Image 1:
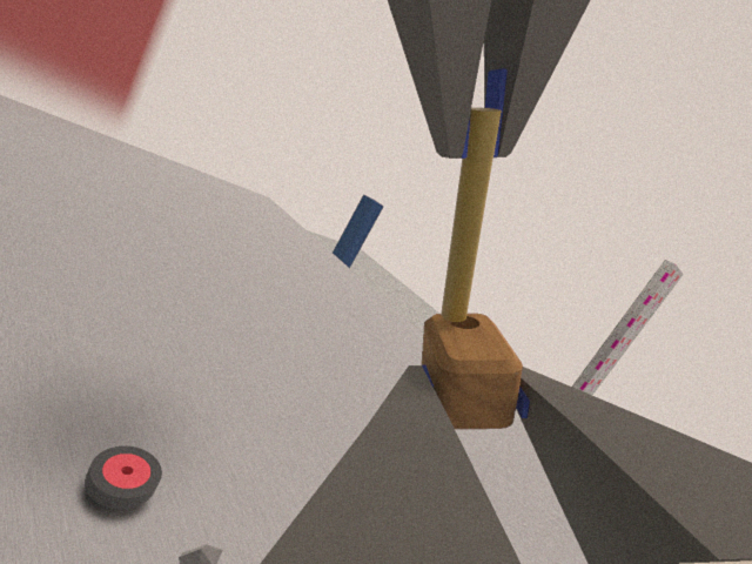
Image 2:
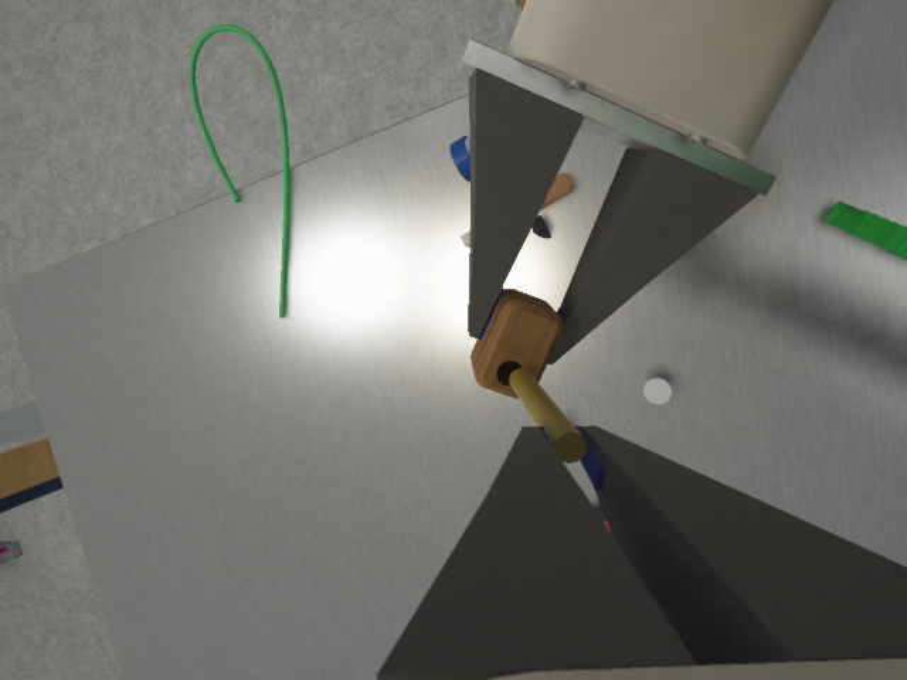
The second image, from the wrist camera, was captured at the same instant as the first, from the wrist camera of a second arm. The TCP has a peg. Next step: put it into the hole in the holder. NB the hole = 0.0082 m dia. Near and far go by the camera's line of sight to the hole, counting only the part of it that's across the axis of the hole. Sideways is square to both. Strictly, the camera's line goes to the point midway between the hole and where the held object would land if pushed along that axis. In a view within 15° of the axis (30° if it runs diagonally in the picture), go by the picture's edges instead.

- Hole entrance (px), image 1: [464, 322]
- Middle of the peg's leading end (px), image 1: [453, 315]
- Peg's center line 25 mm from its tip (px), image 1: [467, 225]
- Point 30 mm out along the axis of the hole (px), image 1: [475, 209]
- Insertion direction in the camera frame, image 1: [-0.02, 0.94, 0.35]
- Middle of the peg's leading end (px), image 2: [520, 379]
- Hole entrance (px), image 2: [510, 373]
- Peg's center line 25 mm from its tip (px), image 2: [540, 406]
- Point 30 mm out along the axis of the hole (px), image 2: [529, 419]
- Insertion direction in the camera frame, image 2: [-0.06, -0.31, 0.95]
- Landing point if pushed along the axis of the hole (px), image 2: [519, 377]
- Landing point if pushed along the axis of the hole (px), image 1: [453, 322]
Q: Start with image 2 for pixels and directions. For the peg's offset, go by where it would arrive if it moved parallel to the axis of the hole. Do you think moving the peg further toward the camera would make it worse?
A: No
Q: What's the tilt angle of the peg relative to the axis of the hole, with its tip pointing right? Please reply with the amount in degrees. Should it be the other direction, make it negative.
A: -4
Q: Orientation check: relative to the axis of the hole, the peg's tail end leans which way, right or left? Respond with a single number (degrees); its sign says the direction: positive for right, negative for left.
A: 4
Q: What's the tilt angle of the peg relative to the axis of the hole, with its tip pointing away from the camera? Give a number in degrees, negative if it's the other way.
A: 6
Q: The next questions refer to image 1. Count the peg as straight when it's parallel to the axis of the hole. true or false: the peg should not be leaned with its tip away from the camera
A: true
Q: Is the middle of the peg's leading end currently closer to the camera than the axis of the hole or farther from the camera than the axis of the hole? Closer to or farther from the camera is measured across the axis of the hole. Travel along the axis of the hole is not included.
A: Closer
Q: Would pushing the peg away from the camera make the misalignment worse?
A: No
